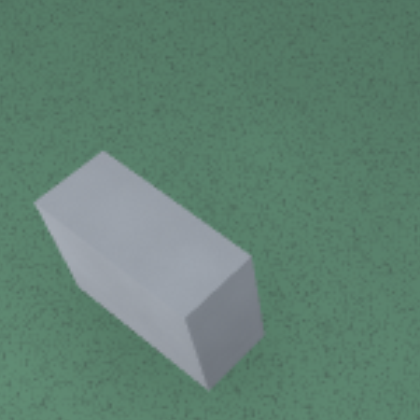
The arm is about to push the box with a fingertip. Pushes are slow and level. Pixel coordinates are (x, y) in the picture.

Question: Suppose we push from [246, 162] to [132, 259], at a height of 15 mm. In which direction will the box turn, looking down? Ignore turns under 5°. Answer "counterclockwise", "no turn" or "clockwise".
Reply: counterclockwise
